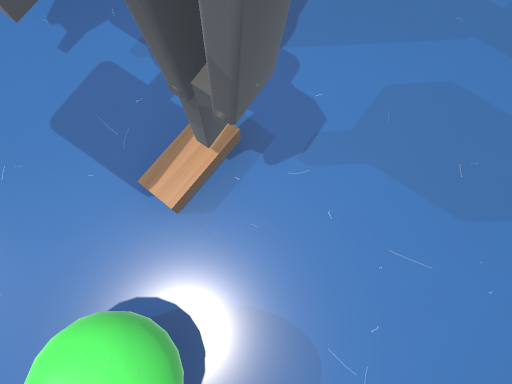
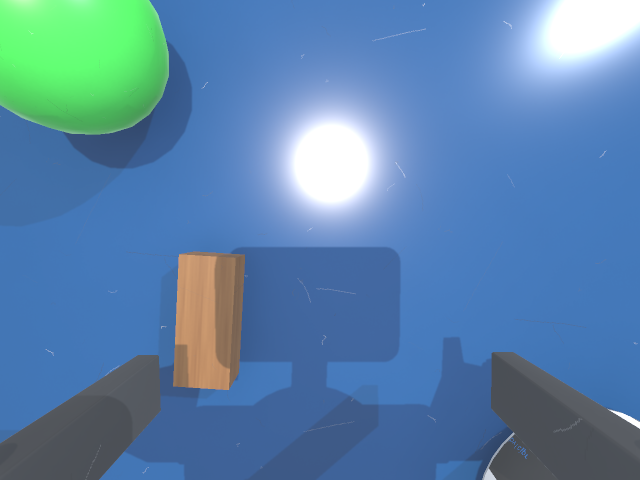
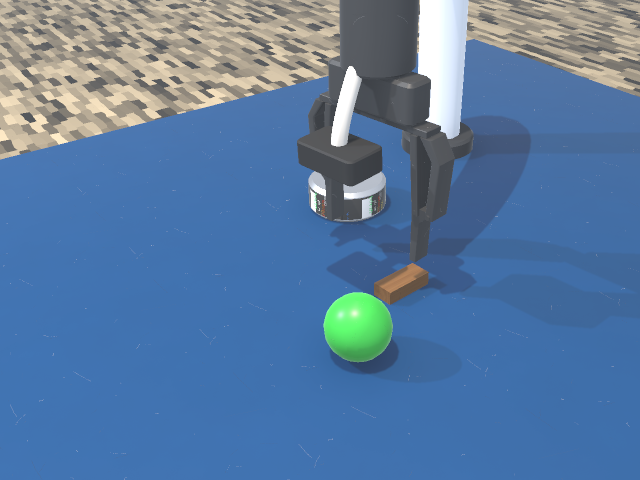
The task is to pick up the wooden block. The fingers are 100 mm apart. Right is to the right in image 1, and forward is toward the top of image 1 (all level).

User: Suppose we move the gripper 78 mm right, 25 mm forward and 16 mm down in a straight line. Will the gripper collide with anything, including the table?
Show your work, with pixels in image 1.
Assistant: Path of the gripper's tip: [115, 64] to [288, 37]
Height above the table: 34 mm to 18 mm
Nothing is in the way.
Answer: No.
